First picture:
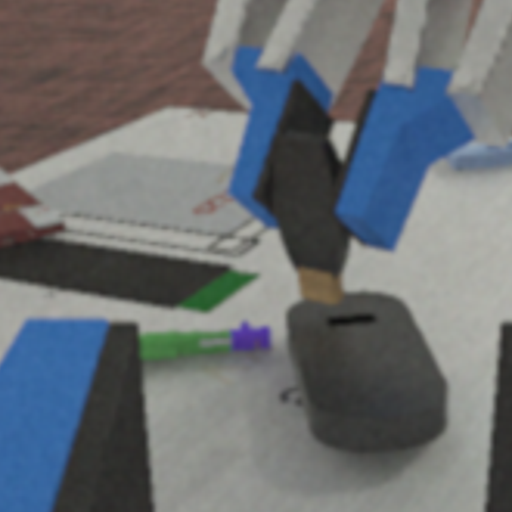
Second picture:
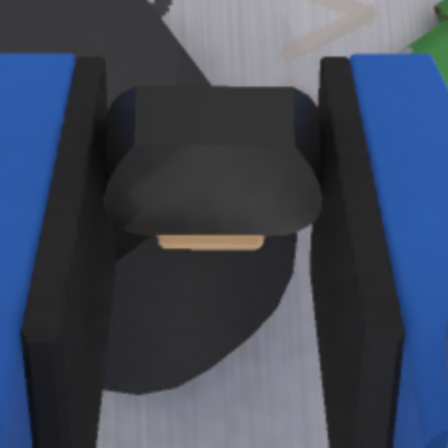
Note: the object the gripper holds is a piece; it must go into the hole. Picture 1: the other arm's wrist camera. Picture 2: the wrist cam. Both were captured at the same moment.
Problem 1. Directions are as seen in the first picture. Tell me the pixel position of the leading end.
(322, 296)

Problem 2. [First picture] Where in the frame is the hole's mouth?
(351, 319)

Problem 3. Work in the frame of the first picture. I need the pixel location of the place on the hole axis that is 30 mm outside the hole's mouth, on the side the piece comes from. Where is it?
(347, 194)

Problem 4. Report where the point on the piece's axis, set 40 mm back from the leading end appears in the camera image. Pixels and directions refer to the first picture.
(305, 137)

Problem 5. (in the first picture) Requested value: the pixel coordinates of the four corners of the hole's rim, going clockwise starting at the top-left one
(325, 317), (373, 312), (377, 322), (329, 326)

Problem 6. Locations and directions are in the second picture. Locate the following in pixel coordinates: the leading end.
(210, 226)

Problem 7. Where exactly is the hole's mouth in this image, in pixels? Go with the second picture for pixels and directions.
(128, 216)

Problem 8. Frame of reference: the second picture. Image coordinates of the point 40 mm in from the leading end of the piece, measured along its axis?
(214, 115)

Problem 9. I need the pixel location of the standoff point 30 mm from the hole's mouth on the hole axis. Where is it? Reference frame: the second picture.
(114, 206)

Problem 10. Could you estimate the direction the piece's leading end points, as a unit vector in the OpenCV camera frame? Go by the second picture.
[-0.01, 0.36, 0.93]

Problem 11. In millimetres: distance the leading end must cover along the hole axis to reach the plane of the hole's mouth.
3.9 mm

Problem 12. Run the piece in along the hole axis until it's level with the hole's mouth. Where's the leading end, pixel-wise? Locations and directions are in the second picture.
(209, 227)

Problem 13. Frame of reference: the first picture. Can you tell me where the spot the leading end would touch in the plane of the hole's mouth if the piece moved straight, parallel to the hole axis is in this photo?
(322, 312)

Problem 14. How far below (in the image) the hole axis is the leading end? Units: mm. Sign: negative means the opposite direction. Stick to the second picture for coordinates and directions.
+1.1

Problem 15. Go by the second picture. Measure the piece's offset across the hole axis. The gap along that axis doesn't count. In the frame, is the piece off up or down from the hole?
down

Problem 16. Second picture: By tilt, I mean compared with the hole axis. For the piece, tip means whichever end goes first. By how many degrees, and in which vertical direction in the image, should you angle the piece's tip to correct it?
9° up

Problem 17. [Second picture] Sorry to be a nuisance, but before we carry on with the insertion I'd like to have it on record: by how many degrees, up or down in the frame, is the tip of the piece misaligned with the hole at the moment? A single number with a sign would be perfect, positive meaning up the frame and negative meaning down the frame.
-9°

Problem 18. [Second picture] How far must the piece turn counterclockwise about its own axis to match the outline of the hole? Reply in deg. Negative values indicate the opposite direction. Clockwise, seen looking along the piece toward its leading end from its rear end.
+37

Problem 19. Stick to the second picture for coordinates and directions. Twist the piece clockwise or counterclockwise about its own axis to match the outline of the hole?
counterclockwise

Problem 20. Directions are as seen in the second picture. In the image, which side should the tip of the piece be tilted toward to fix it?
Left

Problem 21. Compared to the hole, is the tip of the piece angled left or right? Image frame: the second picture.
Right.
